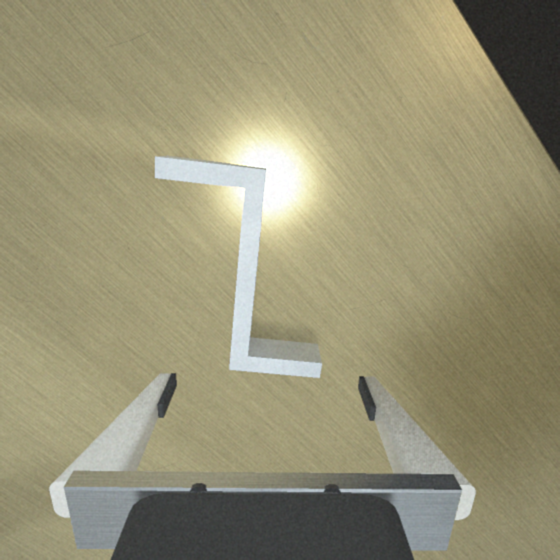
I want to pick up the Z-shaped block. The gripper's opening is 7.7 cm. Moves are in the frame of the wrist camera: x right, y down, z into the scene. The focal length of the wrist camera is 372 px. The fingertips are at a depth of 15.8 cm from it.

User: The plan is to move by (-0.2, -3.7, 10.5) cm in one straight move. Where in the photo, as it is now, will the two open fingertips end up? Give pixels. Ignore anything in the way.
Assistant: (215, 286) and (324, 288)

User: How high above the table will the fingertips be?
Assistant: 5.9 cm

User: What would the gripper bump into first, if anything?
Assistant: Nothing

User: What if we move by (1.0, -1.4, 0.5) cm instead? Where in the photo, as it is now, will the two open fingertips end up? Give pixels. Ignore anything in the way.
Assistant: (202, 344) and (378, 347)

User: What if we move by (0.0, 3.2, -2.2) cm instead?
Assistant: (159, 484) and (371, 486)

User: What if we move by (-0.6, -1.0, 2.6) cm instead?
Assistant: (179, 344) and (335, 346)

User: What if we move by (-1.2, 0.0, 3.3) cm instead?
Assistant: (170, 361) and (320, 364)
